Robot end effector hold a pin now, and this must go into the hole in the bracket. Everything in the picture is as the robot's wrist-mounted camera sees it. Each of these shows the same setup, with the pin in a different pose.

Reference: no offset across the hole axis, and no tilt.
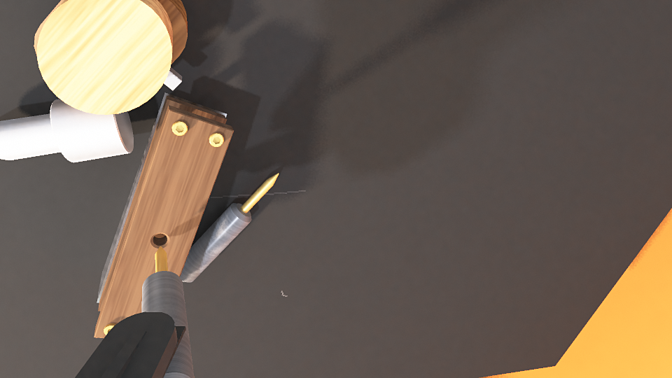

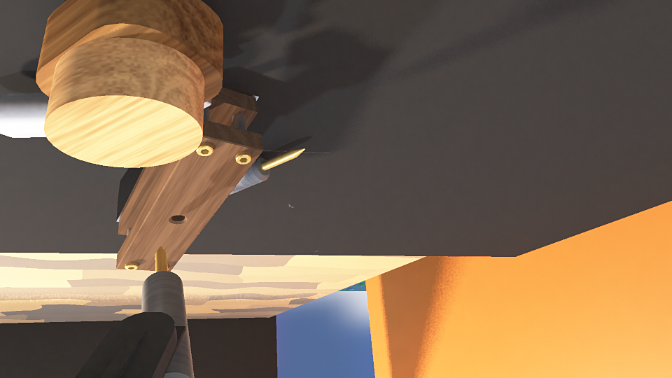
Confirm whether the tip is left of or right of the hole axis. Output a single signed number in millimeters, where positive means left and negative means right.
6.9
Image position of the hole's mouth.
[178, 219]
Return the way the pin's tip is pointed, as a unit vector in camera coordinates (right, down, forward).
[-0.36, -0.37, 0.85]
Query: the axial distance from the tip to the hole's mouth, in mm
11.9 mm

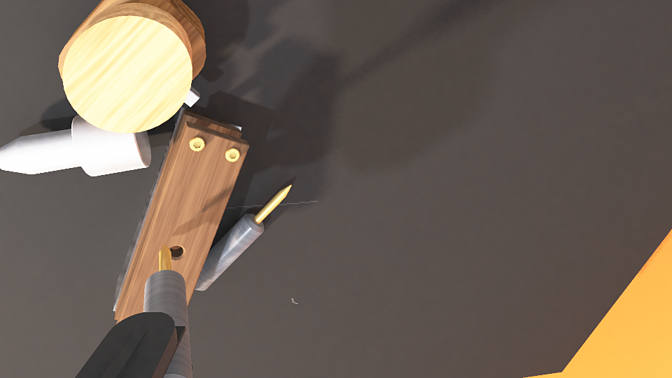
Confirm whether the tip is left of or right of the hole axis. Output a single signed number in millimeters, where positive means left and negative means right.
4.2
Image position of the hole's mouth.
[176, 252]
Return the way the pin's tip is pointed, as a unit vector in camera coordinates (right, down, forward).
[-0.33, -0.39, 0.86]
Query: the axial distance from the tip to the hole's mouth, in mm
4.7 mm

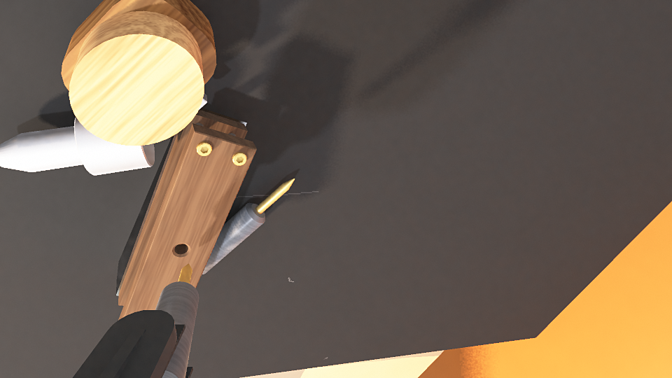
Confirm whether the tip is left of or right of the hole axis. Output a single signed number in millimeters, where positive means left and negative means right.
-1.9
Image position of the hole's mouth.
[181, 250]
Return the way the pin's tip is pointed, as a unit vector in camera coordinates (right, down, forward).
[-0.20, -0.26, 0.94]
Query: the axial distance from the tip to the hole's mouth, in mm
7.9 mm

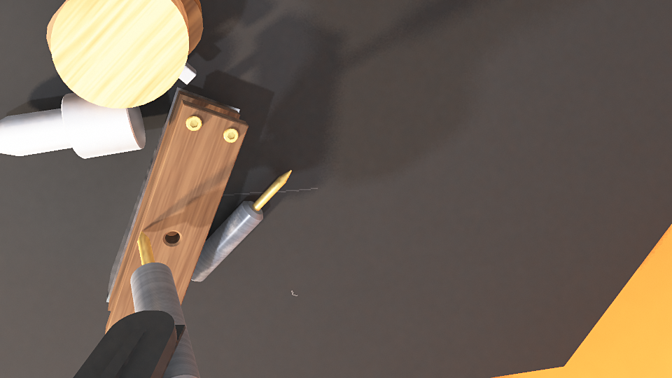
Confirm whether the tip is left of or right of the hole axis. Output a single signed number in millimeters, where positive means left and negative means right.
11.2
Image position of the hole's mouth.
[172, 238]
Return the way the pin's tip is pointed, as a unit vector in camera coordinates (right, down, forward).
[-0.45, -0.47, 0.76]
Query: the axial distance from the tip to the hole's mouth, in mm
0.4 mm

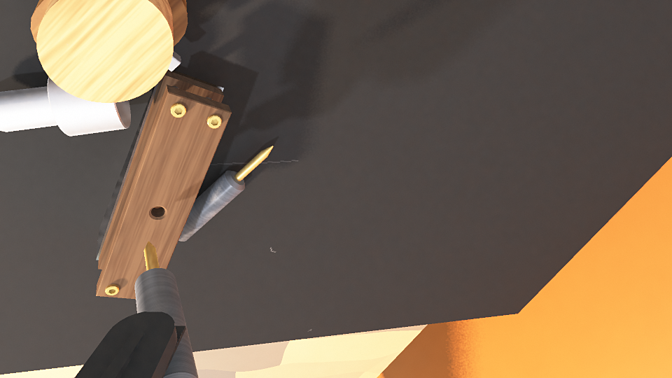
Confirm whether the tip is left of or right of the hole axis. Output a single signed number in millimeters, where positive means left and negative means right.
4.6
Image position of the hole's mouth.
[158, 212]
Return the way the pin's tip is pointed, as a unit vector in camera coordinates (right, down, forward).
[-0.42, -0.41, 0.81]
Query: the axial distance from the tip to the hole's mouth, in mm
18.4 mm
